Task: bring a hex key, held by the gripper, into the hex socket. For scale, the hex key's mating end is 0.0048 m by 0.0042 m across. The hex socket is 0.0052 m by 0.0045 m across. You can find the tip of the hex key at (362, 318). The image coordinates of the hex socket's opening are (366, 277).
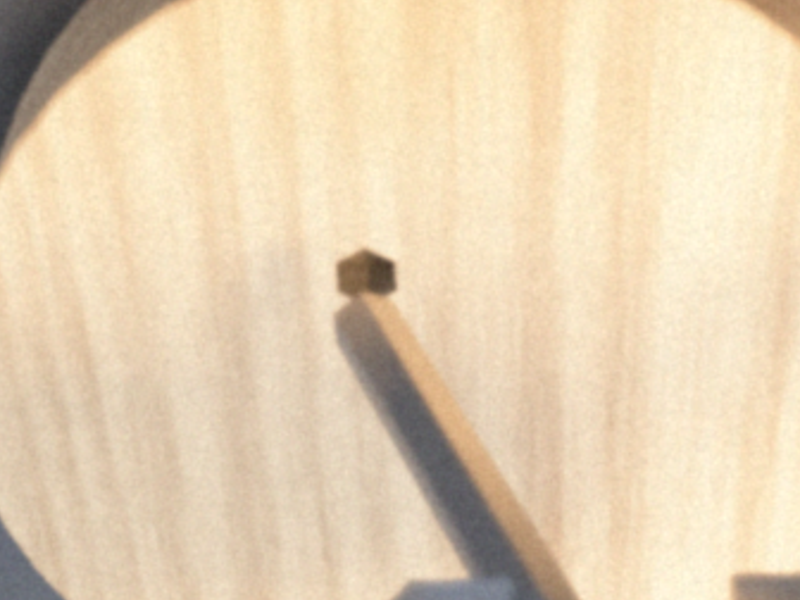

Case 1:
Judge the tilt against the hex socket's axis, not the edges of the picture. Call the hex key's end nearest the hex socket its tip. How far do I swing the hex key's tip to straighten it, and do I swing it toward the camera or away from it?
2°, away from the camera
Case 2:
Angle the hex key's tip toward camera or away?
away
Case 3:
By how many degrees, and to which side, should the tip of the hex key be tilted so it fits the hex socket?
19° to the right
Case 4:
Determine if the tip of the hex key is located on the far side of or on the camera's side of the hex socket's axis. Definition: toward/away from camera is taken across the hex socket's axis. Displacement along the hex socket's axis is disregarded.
Camera's side
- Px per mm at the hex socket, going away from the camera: 11.2
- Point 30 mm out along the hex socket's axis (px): (363, 532)
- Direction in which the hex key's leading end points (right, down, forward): [-0.45, -0.61, 0.66]
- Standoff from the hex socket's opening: 14 mm
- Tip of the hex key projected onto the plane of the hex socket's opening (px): (364, 216)
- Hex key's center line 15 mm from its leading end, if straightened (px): (360, 453)
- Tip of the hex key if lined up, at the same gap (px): (365, 381)
